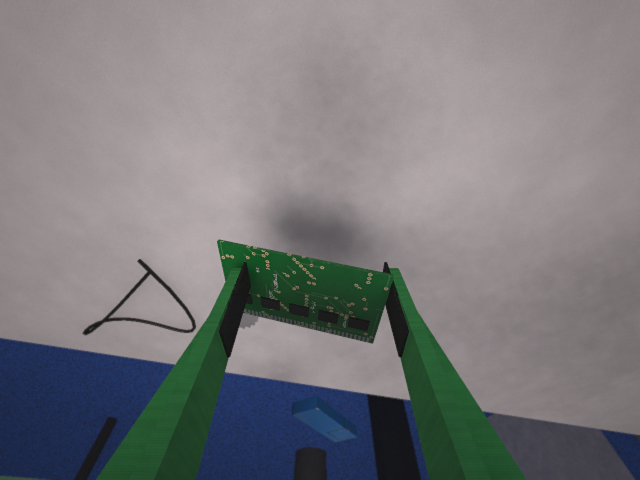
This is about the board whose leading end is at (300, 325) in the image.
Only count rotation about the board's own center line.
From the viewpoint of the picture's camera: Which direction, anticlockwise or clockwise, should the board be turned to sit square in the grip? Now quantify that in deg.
anticlockwise, 13°
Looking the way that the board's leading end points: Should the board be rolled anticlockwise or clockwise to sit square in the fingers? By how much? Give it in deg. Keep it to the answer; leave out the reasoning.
anticlockwise, 13°
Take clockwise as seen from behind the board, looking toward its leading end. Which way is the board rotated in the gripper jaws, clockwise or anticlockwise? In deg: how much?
clockwise, 13°
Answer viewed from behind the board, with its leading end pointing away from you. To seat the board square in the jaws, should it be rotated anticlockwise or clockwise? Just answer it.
anticlockwise
